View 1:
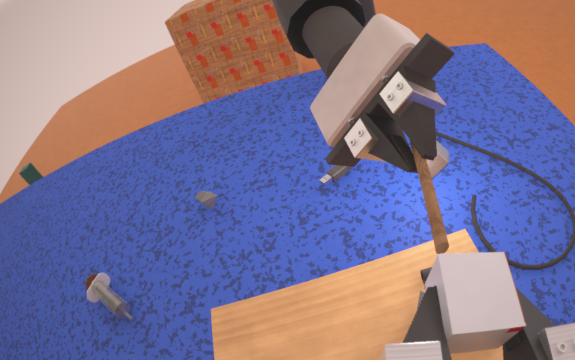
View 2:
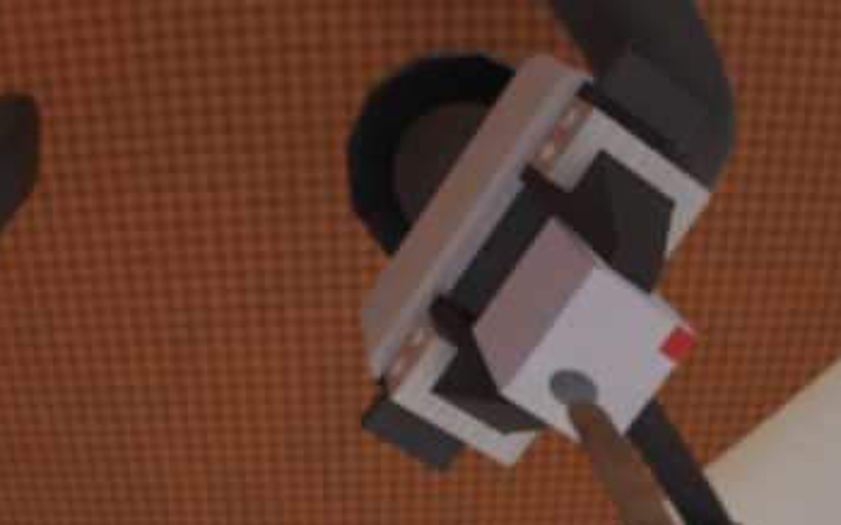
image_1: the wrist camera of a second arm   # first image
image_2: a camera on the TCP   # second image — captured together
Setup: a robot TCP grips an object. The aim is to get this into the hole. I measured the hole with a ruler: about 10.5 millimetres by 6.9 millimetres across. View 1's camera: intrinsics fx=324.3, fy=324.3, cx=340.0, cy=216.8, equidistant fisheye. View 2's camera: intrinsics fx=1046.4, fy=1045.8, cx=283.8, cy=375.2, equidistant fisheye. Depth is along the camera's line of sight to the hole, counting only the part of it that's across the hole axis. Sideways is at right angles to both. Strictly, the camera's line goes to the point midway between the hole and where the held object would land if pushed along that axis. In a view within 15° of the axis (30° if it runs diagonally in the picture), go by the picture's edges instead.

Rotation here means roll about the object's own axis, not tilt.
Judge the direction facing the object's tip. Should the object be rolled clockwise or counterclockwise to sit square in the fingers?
clockwise
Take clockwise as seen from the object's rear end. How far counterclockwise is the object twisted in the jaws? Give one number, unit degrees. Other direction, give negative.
-32
